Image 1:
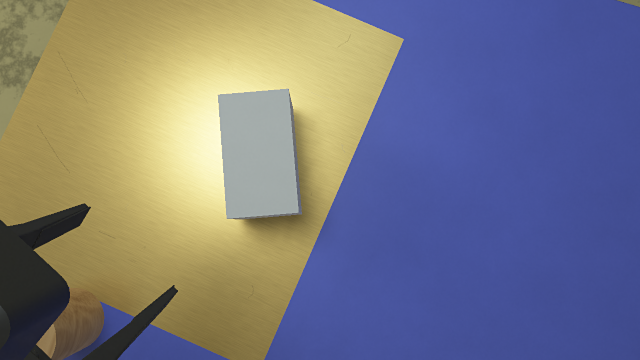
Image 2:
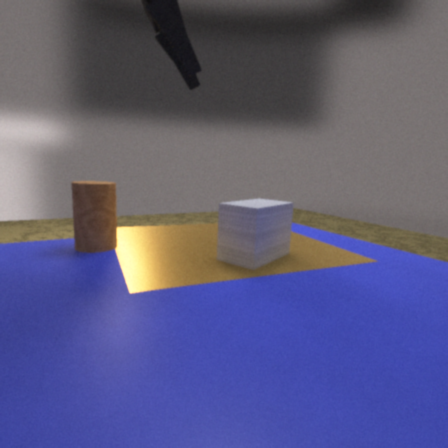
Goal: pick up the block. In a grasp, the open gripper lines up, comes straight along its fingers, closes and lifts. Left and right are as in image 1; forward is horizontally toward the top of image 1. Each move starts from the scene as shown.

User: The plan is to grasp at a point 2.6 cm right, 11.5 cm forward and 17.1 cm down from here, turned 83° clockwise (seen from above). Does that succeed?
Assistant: No.

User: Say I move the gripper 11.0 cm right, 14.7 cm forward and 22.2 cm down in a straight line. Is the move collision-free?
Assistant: No

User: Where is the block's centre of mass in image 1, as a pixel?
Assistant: (262, 158)
